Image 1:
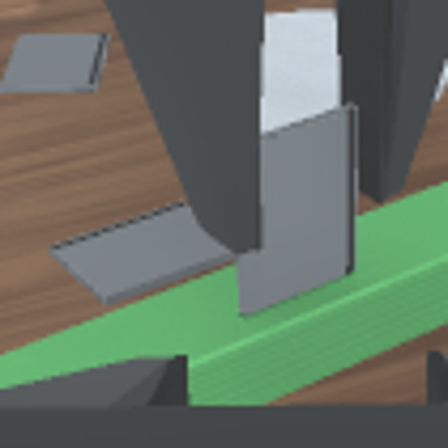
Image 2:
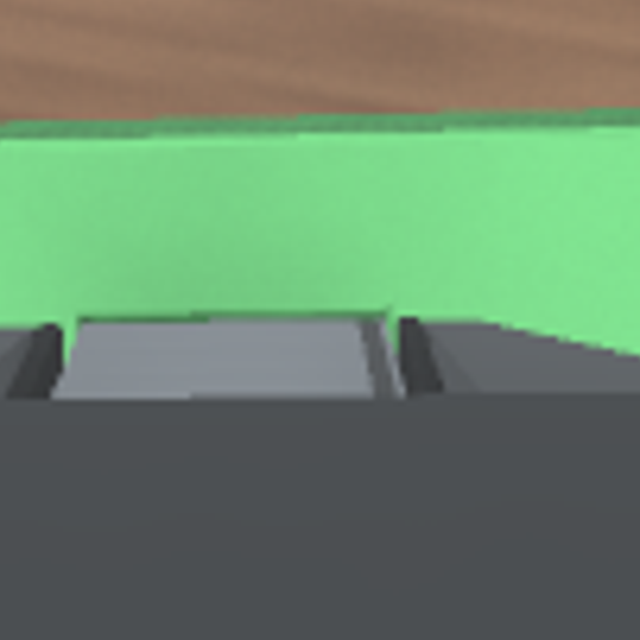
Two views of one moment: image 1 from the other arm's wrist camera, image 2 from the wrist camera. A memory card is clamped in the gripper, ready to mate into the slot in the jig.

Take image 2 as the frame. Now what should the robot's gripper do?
It's lined up and straight, so push it straight in.
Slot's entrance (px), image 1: [298, 291]
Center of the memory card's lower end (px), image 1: [298, 291]
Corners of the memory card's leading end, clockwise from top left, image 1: [239, 311], [348, 266], [356, 271], [245, 316]
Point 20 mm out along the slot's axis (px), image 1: [296, 190]
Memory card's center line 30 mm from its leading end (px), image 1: [296, 135]
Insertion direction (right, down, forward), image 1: [0.04, 0.77, 0.64]
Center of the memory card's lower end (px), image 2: [233, 333]
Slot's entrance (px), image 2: [233, 331]
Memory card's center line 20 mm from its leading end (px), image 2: [228, 391]
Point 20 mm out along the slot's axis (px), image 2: [229, 388]
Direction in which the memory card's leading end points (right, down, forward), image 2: [0.06, -0.28, 0.96]
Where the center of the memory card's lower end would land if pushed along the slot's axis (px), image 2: [233, 333]
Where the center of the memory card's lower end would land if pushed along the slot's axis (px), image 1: [298, 292]
